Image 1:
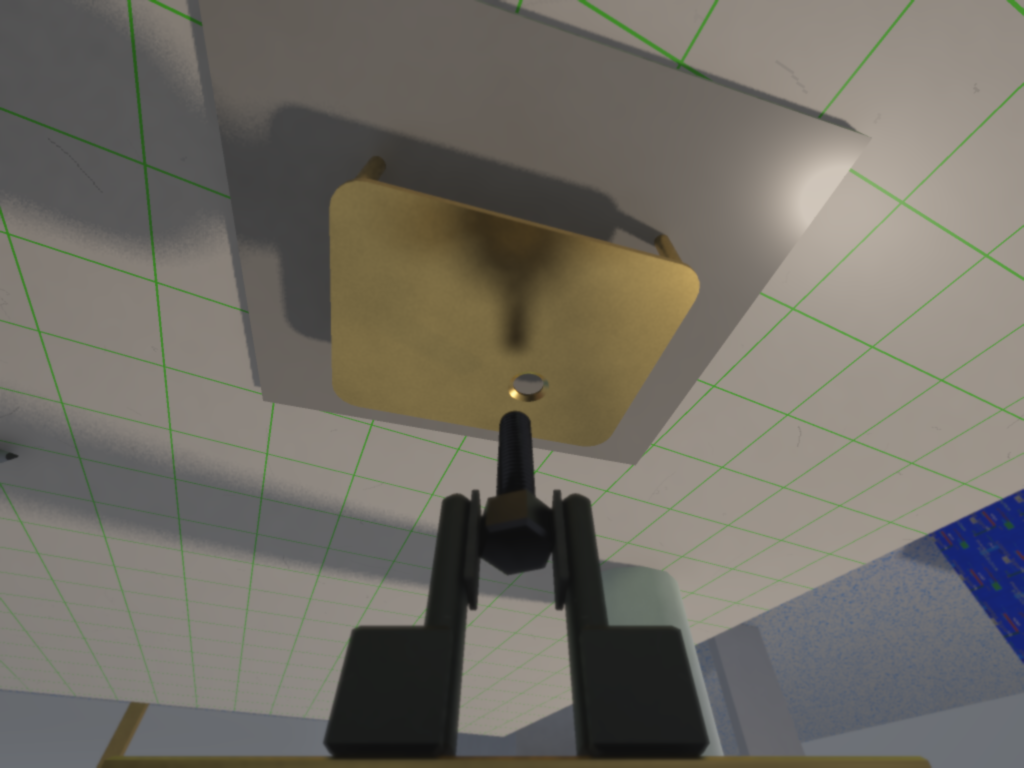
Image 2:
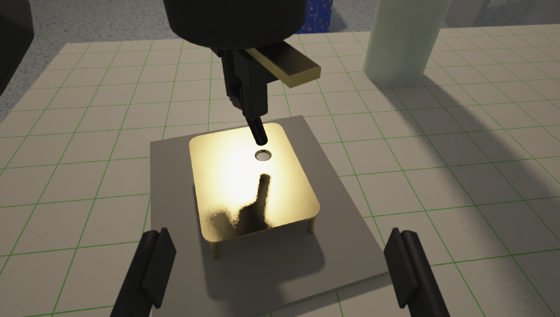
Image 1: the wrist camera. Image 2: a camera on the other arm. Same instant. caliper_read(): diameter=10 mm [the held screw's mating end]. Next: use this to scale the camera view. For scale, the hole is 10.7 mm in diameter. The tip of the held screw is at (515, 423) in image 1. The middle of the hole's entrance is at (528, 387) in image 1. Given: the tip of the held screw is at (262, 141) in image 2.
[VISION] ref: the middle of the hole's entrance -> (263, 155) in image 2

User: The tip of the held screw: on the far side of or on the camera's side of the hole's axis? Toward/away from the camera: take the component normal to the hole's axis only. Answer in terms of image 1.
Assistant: camera's side
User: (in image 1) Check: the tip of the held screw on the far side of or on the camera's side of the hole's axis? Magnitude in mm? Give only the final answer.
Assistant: camera's side, 3.1 mm
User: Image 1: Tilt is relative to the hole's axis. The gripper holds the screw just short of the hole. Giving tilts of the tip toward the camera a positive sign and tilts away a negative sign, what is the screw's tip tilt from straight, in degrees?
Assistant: -14°
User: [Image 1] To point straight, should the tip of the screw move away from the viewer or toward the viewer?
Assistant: toward
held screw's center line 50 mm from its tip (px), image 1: (516, 551)
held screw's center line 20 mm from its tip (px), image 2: (255, 123)
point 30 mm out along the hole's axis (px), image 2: (262, 126)
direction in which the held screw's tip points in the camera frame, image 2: [0.20, 0.59, 0.78]
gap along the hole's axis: 19.8 mm
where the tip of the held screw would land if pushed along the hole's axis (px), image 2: (262, 160)
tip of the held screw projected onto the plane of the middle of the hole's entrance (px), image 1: (515, 380)
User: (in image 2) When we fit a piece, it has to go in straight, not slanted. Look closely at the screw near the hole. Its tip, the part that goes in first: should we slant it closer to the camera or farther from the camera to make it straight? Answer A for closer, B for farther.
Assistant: A
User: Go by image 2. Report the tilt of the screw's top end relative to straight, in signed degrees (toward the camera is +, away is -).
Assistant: +7°
